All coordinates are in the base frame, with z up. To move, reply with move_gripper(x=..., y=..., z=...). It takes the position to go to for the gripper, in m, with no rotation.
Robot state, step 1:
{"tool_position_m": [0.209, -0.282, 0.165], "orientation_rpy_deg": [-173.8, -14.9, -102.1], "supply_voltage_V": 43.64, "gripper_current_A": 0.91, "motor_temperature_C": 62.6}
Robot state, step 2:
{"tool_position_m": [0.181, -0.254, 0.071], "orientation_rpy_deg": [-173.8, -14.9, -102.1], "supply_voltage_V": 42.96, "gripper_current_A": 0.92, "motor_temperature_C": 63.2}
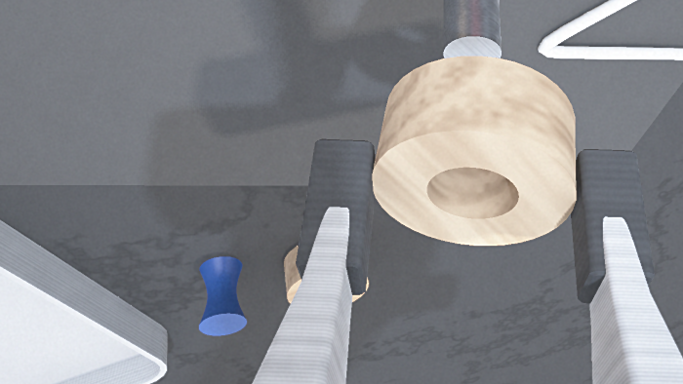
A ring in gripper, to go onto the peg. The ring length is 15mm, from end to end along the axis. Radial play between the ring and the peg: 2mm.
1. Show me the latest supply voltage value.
42.96 V
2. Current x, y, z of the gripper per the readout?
[0.181, -0.254, 0.071]
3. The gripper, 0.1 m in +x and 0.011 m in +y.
move_gripper(x=0.281, y=-0.243, z=0.071)
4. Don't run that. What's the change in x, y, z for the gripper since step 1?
[-0.028, 0.028, -0.094]
